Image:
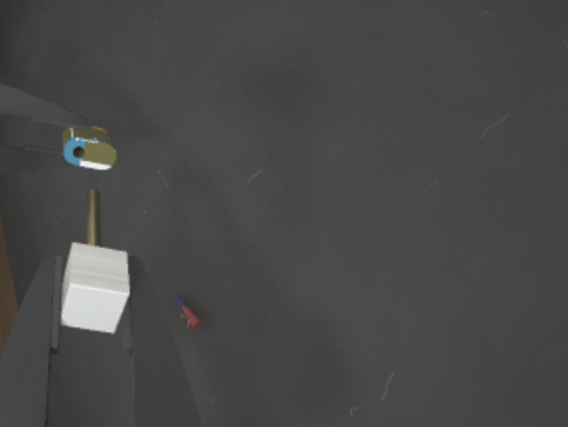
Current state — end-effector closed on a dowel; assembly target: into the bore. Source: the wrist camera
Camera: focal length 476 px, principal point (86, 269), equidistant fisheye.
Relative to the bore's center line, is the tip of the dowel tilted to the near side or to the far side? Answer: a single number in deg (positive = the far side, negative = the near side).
-10
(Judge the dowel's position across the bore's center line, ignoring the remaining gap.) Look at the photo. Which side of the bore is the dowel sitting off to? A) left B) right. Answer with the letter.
B
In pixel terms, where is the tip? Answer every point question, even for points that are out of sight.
(93, 194)
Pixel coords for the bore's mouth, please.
(78, 152)
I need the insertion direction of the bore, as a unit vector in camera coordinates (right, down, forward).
[-0.05, -0.50, 0.87]
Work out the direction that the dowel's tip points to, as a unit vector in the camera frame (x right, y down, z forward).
[0.01, -0.65, 0.76]
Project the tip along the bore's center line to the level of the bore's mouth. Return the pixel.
(84, 148)
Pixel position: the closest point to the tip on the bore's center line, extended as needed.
(85, 200)
